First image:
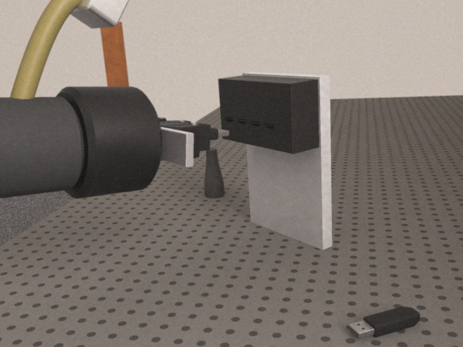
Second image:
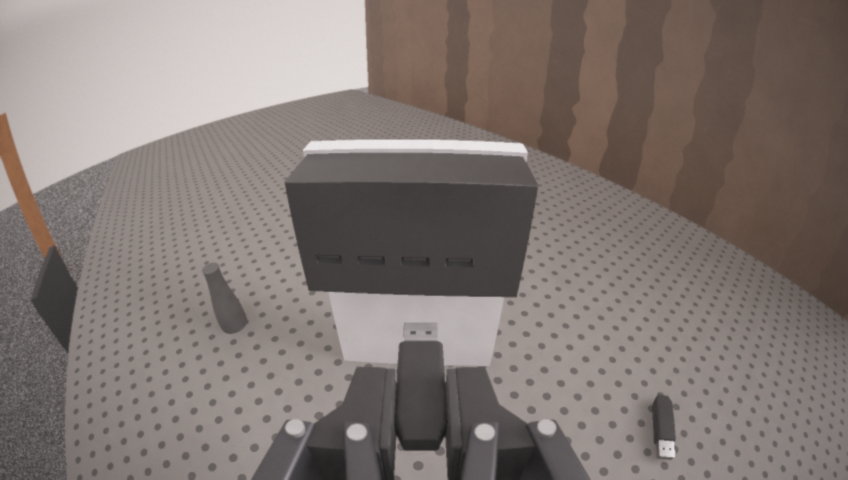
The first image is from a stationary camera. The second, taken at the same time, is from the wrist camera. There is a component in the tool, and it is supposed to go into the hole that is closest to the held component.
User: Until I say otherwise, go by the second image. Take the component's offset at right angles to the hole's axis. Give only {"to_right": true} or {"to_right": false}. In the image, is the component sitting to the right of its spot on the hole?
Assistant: {"to_right": true}
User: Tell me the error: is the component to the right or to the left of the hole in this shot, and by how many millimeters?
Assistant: To the right, 4.2 millimeters
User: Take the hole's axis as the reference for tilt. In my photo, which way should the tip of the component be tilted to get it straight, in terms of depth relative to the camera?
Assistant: Toward the camera
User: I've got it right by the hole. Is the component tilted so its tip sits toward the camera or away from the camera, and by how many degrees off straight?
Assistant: Tip away from the camera, 7.1°
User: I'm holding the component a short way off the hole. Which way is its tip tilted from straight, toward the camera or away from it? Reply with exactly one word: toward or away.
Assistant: away
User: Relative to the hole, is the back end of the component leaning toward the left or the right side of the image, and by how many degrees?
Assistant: Toward the right side, 2.1 degrees
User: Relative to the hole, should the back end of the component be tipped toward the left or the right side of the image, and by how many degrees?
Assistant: Toward the left side, 2.1 degrees
